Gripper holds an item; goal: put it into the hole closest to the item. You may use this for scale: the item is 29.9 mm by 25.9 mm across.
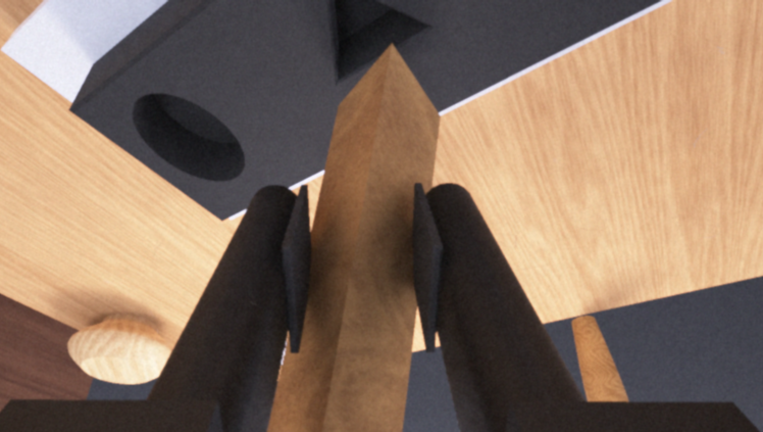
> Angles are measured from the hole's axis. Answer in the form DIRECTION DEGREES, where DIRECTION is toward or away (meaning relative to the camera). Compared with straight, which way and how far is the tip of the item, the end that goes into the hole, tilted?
toward 13
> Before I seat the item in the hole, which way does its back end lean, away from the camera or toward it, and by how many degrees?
Away from the camera, by 13 degrees.
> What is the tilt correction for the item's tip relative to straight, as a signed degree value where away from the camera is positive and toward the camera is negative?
+13°
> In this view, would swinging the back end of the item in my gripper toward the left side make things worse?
Yes
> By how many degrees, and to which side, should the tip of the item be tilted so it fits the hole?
11° to the left
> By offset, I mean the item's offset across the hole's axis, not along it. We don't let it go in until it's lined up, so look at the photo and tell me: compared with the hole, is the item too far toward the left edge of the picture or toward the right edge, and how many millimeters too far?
Toward the right edge, 6 mm
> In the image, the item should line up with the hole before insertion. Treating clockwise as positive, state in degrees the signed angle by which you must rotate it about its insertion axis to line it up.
-33°
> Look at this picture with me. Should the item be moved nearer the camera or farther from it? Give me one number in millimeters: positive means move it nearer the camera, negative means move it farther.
+11 mm
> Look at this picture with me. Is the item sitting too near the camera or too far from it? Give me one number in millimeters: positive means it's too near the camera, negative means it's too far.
-11 mm
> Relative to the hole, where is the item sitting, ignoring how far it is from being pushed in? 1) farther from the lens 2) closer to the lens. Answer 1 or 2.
1
